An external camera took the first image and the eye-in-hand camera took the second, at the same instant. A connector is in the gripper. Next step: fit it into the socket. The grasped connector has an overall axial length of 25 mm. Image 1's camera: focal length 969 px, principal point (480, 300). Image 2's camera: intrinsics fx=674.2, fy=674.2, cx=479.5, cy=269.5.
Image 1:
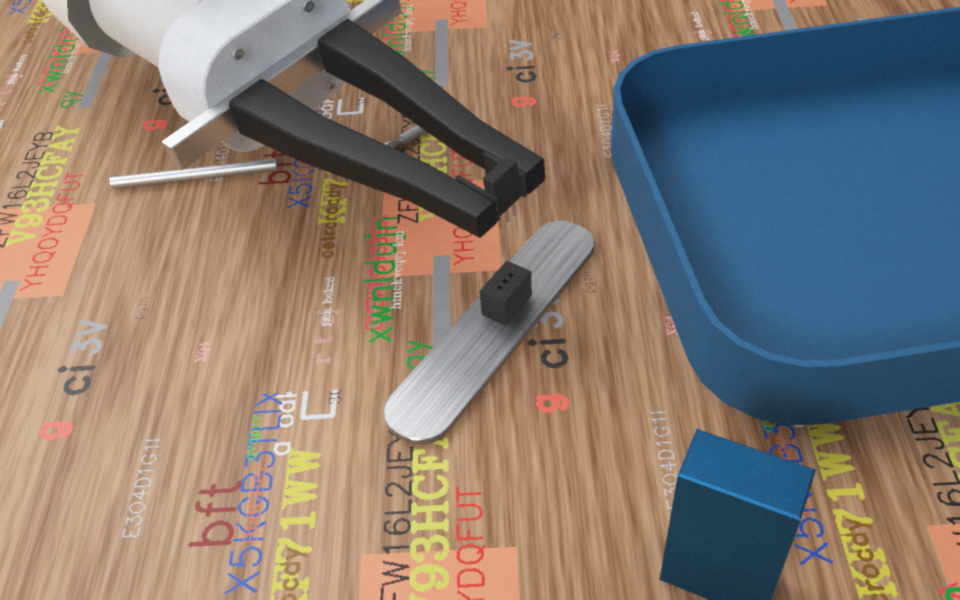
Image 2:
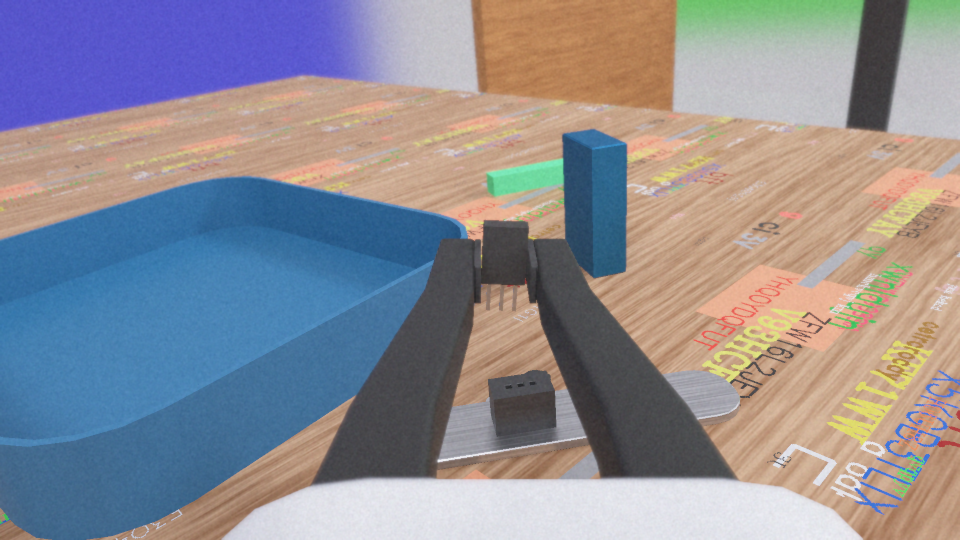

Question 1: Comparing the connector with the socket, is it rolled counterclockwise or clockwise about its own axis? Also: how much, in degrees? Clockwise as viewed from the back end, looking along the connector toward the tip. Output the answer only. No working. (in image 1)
8° clockwise

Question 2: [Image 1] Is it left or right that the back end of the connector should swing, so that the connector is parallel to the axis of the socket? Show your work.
Tip at (508, 221)
20 mm back along its center line: (501, 180)
If it were straight, that would be at (505, 175)
The difference has a component of 4.8 px left
At about 3.11 px/mm, that's 4.8 / 3.11 = 1.5 mm
Its back end leans asin(1.5 / 20) = 4° that way, so its tip points right
Answer: Right

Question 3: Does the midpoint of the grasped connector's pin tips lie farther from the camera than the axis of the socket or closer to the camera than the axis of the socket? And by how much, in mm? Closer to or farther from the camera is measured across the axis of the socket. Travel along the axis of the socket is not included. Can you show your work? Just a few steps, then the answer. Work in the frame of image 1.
Image 1: tip at (508, 221), socket at (505, 280)
Image 2: tip at (500, 309), socket at (520, 384)
Let g be the gap along the axis, d the offset away from image 1's camera, and s the offset to the right in image 1
s ≈ 1.9 mm
In image 1 it looks 20.0 mm out along the axis: 0.69 g + 0.73 d = 20.0
In image 2 it looks 20.1 mm out along the axis: 0.83 g - 0.39 d + 0.4 s = 20.1
Solving: g = 25.0 mm, d = 3.7 mm
Answer: 3.7 mm farther

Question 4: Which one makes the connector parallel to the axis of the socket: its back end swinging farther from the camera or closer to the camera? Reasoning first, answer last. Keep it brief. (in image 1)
If it were straight, the connector would be seen about 47° from end-on
It's seen about 42° from end-on
Its back end leans 47 - 42 = 5° closer to the camera, so its tip points farther from the camera
Answer: Farther

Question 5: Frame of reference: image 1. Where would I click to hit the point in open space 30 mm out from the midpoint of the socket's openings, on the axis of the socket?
(502, 218)

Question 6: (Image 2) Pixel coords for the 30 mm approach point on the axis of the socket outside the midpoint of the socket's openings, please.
(514, 290)

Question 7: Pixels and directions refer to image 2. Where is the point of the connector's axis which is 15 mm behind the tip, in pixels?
(503, 258)

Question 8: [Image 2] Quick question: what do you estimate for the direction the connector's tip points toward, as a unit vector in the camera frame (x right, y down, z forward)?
[-0.04, 0.91, 0.40]

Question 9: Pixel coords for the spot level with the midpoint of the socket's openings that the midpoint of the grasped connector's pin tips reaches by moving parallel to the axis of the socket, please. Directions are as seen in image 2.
(506, 387)

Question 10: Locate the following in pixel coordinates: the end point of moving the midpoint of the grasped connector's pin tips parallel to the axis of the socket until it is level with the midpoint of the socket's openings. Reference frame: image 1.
(510, 273)

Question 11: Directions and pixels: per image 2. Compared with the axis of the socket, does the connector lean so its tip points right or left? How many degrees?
7° left

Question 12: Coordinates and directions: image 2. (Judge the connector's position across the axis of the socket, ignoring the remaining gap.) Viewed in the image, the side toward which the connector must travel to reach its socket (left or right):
Right

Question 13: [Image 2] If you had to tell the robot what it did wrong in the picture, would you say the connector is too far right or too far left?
I'd say it's too far left.
